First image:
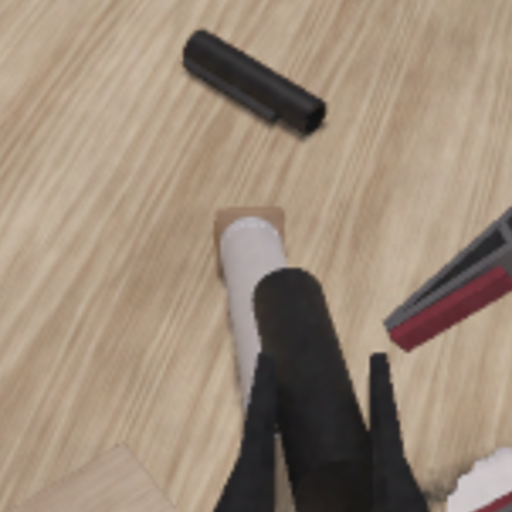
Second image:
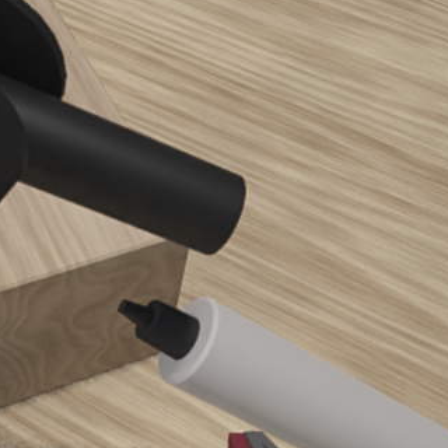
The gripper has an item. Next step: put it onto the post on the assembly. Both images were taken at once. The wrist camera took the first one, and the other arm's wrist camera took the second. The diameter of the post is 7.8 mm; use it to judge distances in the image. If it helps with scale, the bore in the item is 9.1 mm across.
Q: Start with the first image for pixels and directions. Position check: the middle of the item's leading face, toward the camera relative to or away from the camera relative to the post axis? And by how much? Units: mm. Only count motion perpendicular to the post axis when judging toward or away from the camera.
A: toward, 26.0 mm

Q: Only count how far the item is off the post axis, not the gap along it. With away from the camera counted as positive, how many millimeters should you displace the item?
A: 26.0 mm

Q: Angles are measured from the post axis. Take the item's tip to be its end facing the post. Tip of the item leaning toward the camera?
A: Yes

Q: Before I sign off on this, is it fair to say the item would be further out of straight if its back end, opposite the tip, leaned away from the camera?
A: Yes
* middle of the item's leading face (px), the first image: (287, 297)
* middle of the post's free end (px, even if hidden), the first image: (294, 435)
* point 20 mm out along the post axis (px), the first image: (308, 494)
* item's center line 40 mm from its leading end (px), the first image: (327, 449)
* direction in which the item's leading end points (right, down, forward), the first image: [-0.16, -0.60, 0.78]
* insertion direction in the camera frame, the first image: [-0.14, -0.46, 0.88]
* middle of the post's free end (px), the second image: (121, 305)
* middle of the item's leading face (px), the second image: (224, 216)
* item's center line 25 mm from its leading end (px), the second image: (57, 148)
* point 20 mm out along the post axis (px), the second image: (14, 248)
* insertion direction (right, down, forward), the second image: [0.83, 0.44, 0.34]
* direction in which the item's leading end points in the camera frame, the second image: [0.91, 0.34, 0.23]
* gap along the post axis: 1.1 mm
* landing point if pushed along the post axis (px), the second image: (230, 219)
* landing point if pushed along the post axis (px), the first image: (286, 295)
